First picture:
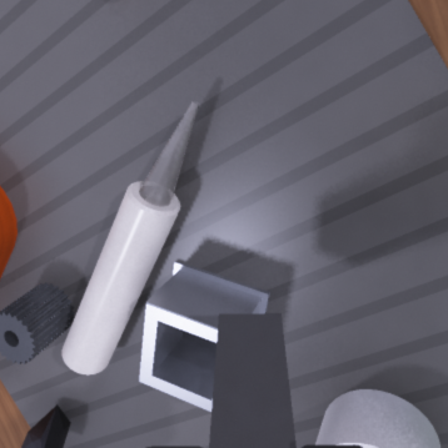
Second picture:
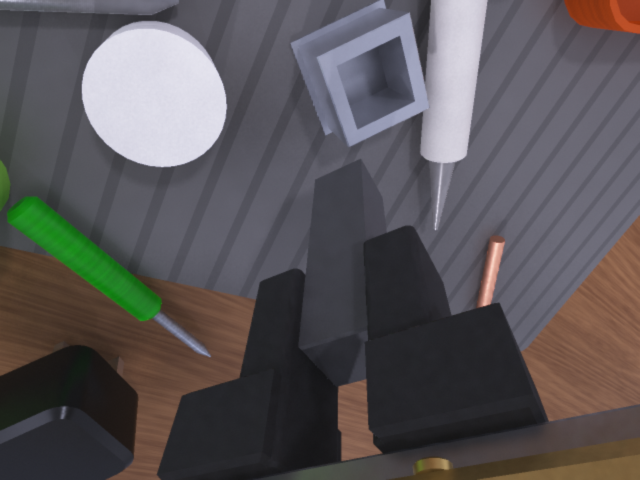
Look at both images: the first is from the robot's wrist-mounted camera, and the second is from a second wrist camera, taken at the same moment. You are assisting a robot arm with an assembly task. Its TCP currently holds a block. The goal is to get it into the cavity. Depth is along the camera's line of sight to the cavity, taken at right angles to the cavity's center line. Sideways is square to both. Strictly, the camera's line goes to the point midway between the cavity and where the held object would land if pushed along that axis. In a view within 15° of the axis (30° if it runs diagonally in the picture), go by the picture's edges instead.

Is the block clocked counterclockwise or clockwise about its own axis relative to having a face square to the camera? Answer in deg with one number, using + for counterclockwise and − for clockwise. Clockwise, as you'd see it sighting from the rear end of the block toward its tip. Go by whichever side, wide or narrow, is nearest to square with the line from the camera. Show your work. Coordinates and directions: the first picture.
Across its tip, its midline runs from (221, 338) to (279, 338)
Square to the camera, that would run from (221, 338) to (279, 338)
So it's rolled about 0°
Answer: 0
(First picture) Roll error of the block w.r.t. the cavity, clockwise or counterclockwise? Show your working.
Across its tip, its midline runs from (221, 338) to (279, 338)
Matched to the cavity, that would run from (222, 335) to (278, 342)
So it's rolled about 9° counterclockwise
Answer: counterclockwise
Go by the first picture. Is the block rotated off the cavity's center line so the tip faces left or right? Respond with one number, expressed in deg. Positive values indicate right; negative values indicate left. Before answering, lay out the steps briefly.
Tip at (250, 338)
30 mm back along its center line: (252, 431)
If it were straight, that would be at (202, 419)
The difference has a component of 48.2 px right
At about 4.92 px/mm, that's 48.2 / 4.92 = 9.8 mm
Its rear end leans asin(9.8 / 30) = 19° that way, so its tip points left
Answer: -19
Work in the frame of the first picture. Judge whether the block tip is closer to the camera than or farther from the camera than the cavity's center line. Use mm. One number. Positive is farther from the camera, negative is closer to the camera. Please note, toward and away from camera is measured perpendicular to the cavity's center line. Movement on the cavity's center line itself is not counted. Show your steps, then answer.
The first picture: tip at (250, 338), cavity at (184, 360)
The second picture: tip at (349, 187), cavity at (377, 84)
Let g be the gap along the axis, d the offset away from the first picture's camera, and s the offset to the right in the first picture
s ≈ 11.7 mm
In the first picture it looks -14.5 mm out along the axis: 0.71 g + 0.7 d - 0.03 s = -14.5
In the second picture it looks 31.3 mm across the axis (down is positive): -0.88 d + 0.47 s = 31.3
Solving: g = 9.0 mm, d = -29.3 mm
Answer: -29.3
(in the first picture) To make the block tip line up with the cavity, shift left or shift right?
left
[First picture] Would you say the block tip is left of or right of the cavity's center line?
right
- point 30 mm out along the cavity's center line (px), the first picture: (131, 432)
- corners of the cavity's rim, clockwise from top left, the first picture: (157, 320), (220, 344), (212, 400), (151, 375)
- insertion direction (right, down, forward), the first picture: [0.36, -0.25, 0.90]
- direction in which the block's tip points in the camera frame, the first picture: [0.01, -0.31, 0.95]
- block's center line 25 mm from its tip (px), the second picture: (349, 237)
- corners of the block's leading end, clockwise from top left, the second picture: (317, 179), (360, 159), (380, 195), (339, 213)
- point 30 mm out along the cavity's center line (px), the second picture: (424, 109)
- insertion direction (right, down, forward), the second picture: [-0.28, -0.51, 0.81]
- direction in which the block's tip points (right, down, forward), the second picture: [0.05, -0.64, 0.77]
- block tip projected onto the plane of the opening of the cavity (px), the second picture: (340, 176)
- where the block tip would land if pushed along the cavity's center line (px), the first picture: (261, 320)
